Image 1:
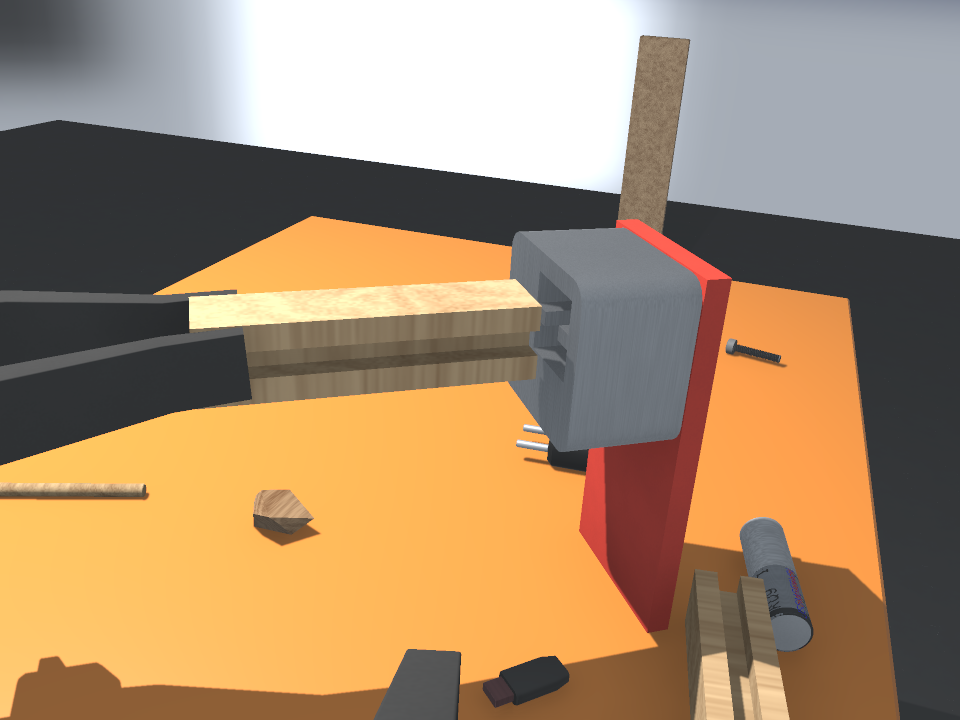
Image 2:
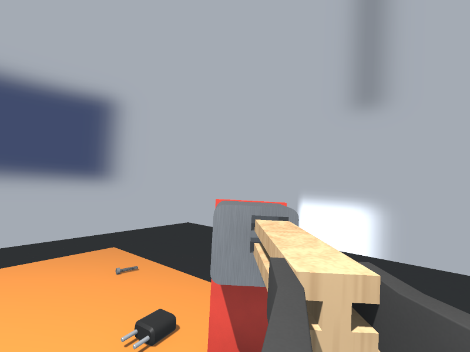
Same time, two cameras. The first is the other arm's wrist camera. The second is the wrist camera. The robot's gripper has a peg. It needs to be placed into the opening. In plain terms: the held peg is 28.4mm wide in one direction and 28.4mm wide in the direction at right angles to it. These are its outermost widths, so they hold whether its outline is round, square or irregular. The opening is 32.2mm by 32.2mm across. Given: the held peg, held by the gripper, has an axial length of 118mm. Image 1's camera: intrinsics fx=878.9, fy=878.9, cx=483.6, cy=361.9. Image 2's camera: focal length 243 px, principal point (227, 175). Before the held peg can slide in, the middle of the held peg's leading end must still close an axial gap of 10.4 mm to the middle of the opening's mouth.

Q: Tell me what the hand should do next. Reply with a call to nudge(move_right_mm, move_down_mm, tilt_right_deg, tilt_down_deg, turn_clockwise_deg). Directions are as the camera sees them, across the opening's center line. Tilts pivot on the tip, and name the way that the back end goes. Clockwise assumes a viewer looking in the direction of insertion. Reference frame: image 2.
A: nudge(0.0, -0.2, 0, 0, 0)
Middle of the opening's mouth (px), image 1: (551, 325)
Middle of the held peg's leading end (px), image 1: (525, 328)
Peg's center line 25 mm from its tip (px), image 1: (460, 332)
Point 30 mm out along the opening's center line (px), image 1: (474, 331)
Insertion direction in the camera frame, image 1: [0.95, -0.08, 0.29]
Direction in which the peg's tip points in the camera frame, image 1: [0.95, -0.08, 0.29]
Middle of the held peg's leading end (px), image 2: (271, 237)
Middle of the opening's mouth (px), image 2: (269, 234)
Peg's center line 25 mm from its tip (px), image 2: (278, 245)
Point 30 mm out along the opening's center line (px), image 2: (276, 243)
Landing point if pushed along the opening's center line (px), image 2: (269, 235)
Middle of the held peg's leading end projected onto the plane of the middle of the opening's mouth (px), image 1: (551, 326)
